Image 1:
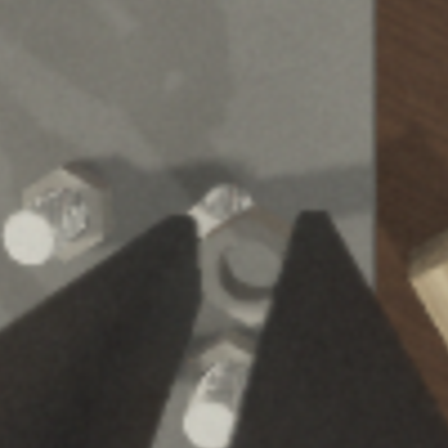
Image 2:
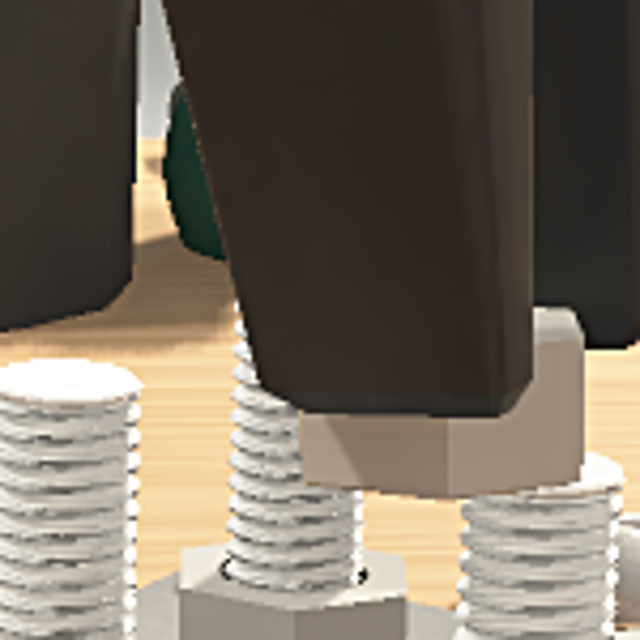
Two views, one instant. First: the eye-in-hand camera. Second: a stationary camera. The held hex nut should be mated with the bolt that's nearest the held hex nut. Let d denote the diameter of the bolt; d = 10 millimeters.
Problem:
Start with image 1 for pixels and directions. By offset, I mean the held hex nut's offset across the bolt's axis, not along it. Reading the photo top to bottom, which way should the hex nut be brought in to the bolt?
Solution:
Toward the top
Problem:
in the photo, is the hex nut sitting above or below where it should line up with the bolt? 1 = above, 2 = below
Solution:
2
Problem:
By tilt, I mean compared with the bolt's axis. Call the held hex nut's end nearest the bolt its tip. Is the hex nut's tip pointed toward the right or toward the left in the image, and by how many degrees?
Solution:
Toward the right, 2°
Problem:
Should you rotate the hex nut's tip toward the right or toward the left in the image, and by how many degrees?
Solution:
Toward the left, 2°
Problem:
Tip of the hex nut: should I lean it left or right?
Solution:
Left.
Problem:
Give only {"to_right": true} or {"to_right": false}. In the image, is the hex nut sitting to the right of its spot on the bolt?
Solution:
{"to_right": true}
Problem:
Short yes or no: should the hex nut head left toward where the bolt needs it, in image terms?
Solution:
Yes
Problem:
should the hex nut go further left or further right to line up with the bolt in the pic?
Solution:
further left
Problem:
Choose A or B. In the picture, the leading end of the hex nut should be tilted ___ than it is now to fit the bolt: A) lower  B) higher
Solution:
A
